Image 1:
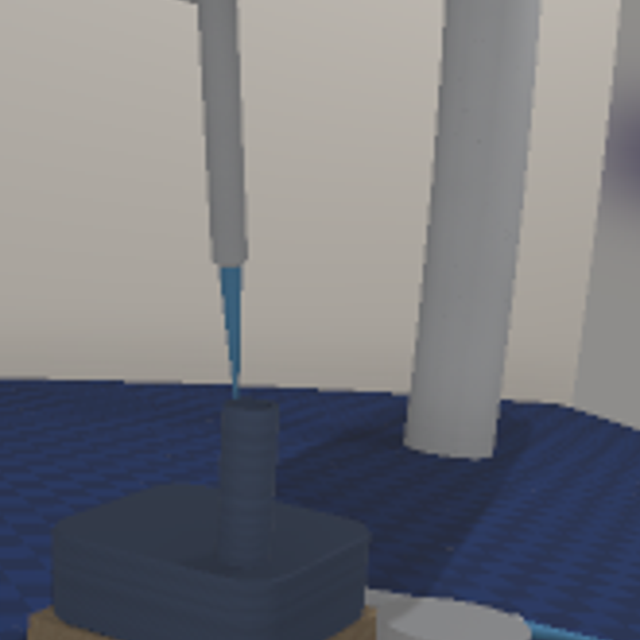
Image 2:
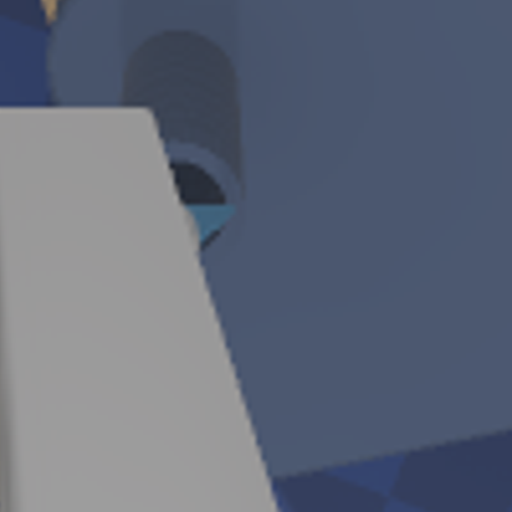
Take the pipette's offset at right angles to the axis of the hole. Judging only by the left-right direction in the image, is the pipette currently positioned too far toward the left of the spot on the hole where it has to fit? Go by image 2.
No
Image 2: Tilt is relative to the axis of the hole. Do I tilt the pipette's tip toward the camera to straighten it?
Yes.
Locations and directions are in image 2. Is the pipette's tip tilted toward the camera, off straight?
No.
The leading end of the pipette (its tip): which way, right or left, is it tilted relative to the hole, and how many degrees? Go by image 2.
Right, 11°
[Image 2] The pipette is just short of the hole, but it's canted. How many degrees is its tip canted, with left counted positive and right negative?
-11°
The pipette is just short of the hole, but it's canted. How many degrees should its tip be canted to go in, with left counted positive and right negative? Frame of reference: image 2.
+11°
